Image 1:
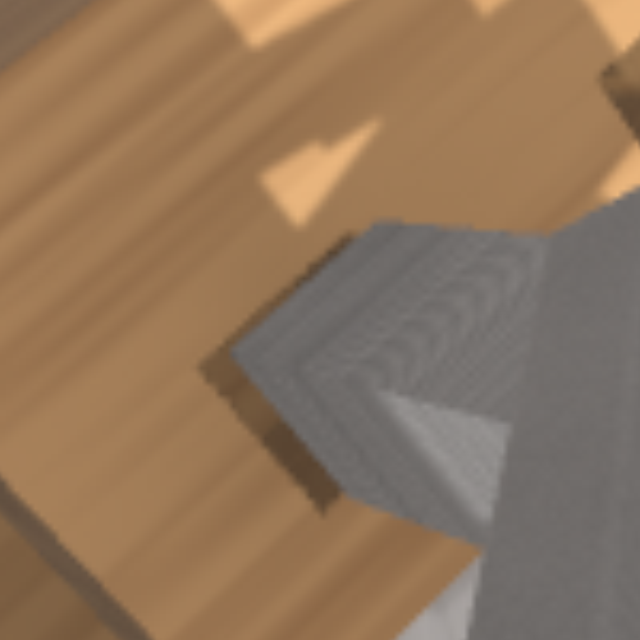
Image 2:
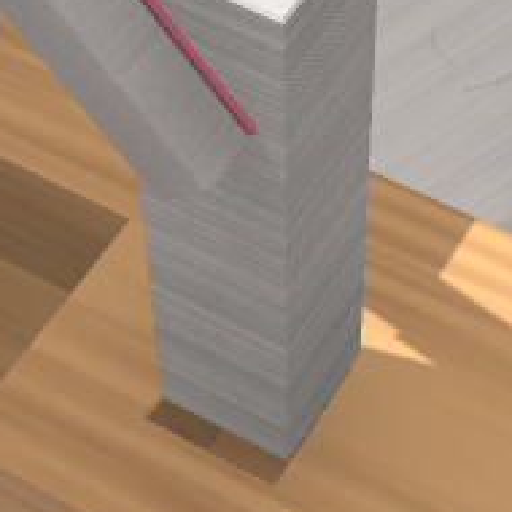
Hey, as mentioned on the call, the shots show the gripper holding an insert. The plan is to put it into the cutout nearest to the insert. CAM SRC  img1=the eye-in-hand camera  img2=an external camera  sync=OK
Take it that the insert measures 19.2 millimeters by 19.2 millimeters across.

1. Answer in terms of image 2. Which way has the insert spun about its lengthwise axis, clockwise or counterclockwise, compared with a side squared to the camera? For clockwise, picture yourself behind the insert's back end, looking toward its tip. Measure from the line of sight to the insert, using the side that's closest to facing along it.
Clockwise

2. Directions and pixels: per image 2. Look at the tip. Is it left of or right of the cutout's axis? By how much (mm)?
1.9 mm right

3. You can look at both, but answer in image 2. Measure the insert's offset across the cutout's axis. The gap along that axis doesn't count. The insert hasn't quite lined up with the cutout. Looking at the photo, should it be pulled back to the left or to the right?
It should be pulled back to the left.
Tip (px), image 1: [361, 359]
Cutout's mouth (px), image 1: [337, 373]
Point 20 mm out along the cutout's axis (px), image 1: [426, 395]
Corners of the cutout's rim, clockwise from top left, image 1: [201, 366], [350, 234], [463, 379], [325, 512]
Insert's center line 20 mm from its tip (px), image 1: [453, 380]
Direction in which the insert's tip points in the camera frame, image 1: [-0.57, -0.07, 0.82]
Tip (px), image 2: [261, 375]
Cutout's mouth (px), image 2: [247, 393]
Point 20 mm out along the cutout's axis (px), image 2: [244, 308]
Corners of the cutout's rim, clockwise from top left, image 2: [223, 310], [346, 370], [273, 481], [147, 416]
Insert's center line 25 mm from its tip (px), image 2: [258, 265]
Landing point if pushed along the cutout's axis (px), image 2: [262, 393]
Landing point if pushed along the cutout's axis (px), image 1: [343, 355]

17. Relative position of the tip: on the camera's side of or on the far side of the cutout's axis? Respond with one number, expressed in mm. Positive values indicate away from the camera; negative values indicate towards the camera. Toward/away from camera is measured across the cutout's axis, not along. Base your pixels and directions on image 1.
0.1
